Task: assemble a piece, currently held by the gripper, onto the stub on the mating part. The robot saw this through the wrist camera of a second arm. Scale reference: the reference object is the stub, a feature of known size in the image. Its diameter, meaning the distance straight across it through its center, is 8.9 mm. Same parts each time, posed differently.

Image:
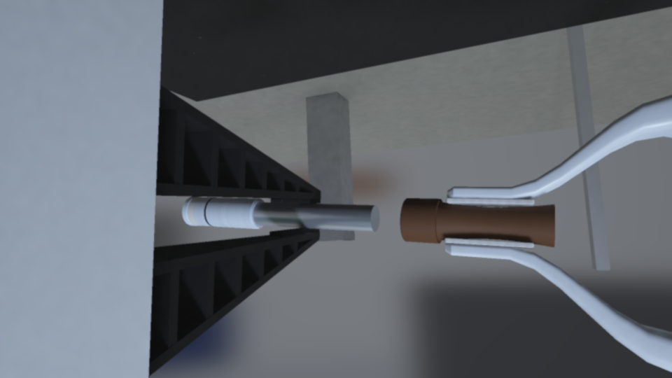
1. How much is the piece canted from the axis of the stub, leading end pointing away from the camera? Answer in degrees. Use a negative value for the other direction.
0

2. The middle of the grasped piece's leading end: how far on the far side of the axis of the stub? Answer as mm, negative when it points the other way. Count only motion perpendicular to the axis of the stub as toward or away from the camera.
0.0

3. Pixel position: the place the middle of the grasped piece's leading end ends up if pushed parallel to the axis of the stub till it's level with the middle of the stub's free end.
(375, 218)

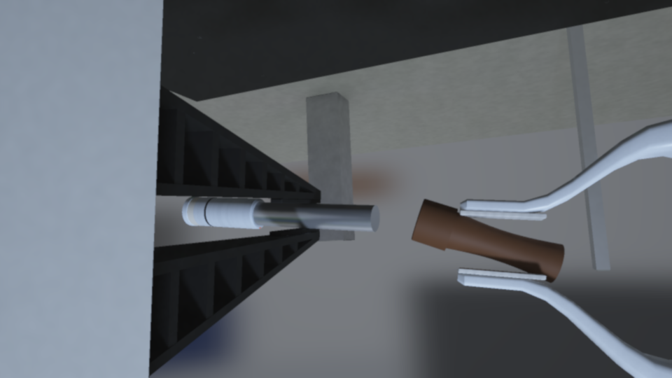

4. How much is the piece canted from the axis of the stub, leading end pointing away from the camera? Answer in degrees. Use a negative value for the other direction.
-13

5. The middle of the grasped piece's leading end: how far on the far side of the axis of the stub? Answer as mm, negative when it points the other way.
1.3

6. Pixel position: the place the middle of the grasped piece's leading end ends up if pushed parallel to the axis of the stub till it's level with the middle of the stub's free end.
(376, 217)

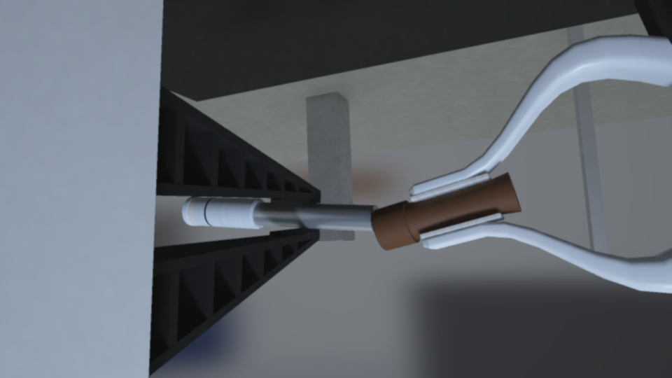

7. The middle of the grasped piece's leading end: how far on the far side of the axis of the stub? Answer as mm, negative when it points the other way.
-0.2

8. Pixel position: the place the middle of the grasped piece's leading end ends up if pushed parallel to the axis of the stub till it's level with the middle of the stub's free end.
(374, 229)

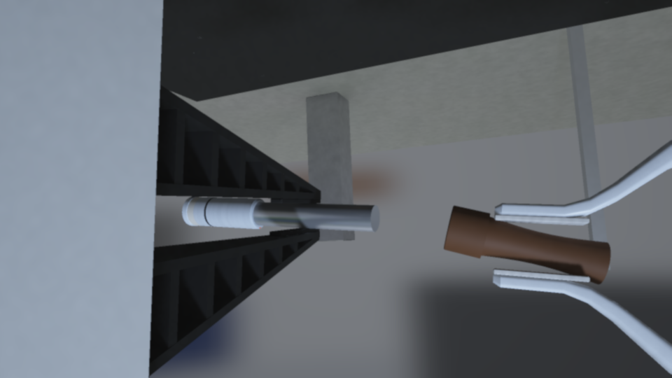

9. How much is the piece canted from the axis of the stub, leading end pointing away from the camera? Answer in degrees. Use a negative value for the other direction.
-9

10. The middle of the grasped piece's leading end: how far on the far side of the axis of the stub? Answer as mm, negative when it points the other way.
-0.2

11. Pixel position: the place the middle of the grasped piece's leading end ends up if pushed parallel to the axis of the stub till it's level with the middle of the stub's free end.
(374, 223)
